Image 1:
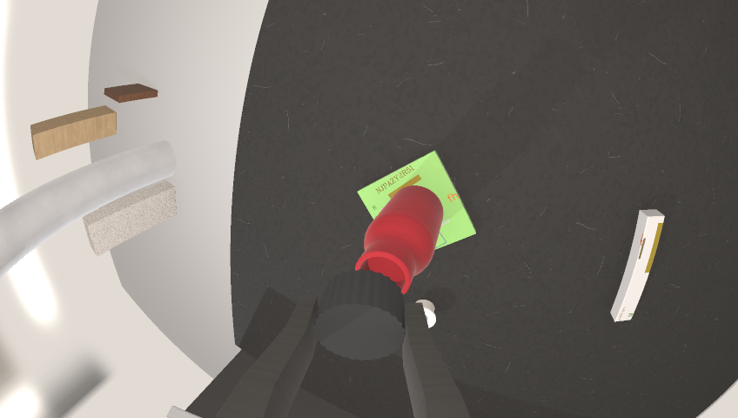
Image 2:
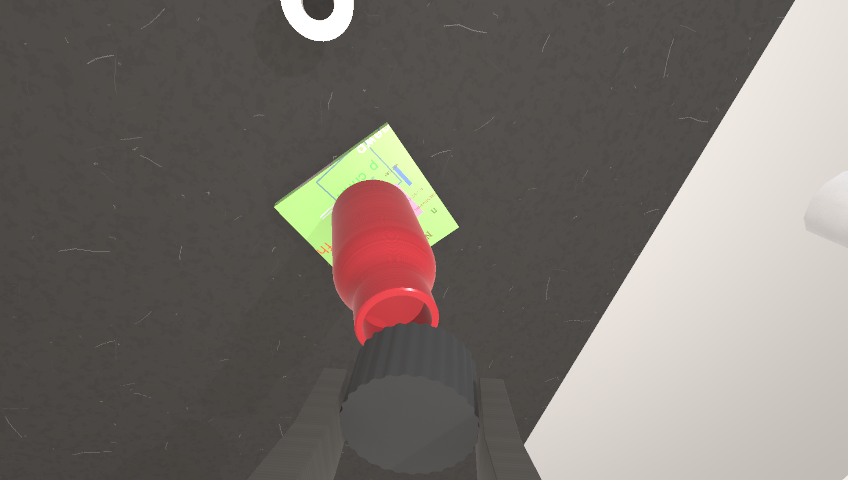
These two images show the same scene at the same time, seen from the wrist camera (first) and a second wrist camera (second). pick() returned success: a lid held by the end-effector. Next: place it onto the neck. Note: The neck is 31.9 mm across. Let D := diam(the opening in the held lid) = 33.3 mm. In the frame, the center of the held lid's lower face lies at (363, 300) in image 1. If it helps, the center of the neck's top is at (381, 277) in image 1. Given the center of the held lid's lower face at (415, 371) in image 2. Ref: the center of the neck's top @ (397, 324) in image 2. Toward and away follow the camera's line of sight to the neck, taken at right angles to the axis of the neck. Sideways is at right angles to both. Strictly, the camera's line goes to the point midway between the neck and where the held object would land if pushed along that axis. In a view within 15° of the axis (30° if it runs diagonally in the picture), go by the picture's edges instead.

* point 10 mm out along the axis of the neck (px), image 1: (376, 288)
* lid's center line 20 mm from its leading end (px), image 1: (359, 332)
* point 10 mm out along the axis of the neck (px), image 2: (402, 342)
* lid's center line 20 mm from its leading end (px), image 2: (409, 423)
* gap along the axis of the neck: 23 mm
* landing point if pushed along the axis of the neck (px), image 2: (403, 325)
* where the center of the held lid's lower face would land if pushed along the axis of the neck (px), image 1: (378, 275)

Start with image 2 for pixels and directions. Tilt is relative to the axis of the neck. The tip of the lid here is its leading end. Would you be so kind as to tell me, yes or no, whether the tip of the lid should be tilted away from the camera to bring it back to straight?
No

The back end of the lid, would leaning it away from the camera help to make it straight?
Yes

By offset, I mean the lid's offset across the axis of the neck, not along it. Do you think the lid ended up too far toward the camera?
No

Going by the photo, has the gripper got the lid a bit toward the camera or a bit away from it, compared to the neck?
A bit away from the camera, 1 mm.

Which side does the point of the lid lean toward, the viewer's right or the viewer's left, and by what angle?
The viewer's right, 15°

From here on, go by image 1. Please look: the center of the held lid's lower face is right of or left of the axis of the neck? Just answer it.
left

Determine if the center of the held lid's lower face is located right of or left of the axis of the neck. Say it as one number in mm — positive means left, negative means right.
+2
